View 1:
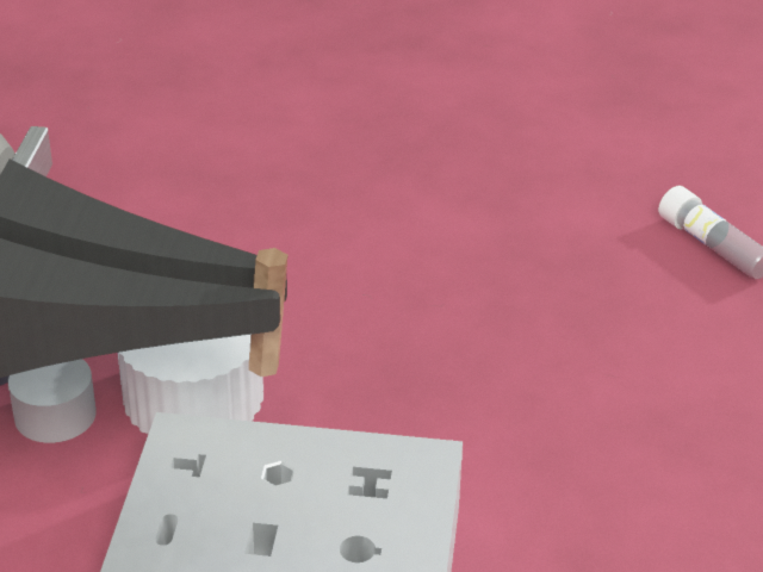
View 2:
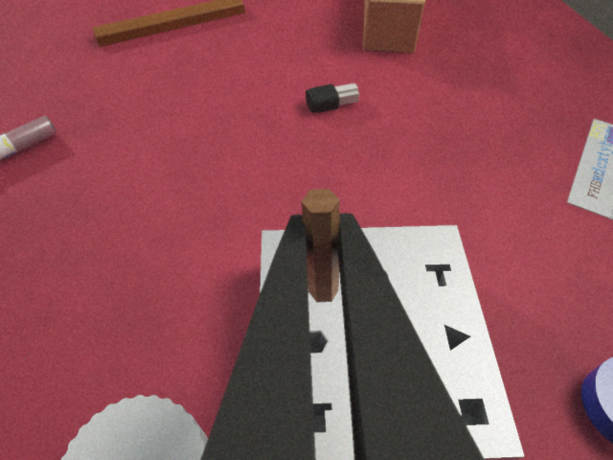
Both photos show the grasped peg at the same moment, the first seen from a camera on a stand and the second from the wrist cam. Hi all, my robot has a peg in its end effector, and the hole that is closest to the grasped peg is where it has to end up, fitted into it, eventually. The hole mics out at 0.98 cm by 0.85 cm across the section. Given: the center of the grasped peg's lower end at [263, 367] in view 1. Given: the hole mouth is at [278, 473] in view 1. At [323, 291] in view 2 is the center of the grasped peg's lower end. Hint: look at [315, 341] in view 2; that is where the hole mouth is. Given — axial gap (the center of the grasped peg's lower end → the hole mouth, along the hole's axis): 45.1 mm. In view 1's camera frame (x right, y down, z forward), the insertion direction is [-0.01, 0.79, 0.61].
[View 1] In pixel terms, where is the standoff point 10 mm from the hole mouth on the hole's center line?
[277, 450]
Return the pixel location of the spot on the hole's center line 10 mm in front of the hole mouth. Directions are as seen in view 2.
[315, 330]
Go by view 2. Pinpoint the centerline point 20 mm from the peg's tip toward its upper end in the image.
[322, 250]
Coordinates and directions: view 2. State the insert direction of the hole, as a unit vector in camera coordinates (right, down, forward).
[-0.01, 0.60, 0.80]
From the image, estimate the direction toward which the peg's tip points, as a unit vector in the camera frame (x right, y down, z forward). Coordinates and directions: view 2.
[0.04, 0.66, 0.75]
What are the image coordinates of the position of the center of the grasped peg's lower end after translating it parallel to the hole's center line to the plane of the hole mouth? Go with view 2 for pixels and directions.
[320, 348]
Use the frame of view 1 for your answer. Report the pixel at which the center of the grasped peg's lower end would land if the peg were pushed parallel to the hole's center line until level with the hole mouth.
[268, 476]
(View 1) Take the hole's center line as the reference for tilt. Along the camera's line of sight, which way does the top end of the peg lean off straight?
Away from the camera
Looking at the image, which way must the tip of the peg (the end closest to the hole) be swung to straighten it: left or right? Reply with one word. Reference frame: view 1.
right
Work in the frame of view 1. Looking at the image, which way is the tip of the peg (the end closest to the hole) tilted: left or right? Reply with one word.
left
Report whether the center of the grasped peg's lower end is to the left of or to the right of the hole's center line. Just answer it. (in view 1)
Left
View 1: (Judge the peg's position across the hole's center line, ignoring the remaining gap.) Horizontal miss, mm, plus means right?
-3.1 mm
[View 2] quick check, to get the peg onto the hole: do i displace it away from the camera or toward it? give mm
away from the camera, 2.6 mm
